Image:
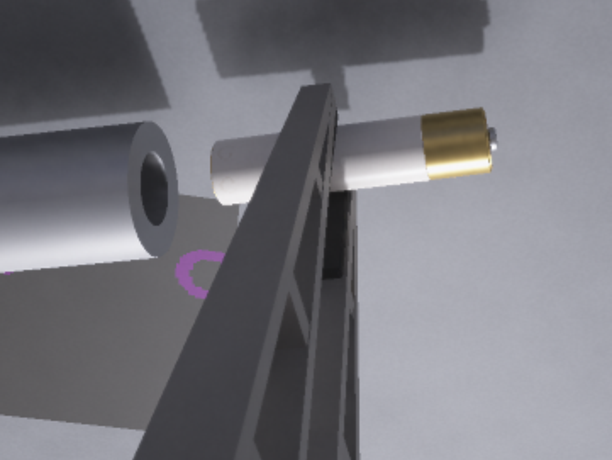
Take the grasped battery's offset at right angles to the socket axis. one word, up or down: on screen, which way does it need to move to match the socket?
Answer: down

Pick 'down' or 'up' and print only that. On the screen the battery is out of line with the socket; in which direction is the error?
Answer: up

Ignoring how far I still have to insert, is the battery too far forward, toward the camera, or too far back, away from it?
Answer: It's too far back.

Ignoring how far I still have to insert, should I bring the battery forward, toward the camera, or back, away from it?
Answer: I should bring it forward.

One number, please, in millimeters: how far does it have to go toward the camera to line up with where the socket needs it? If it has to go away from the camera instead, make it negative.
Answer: +2.4 mm
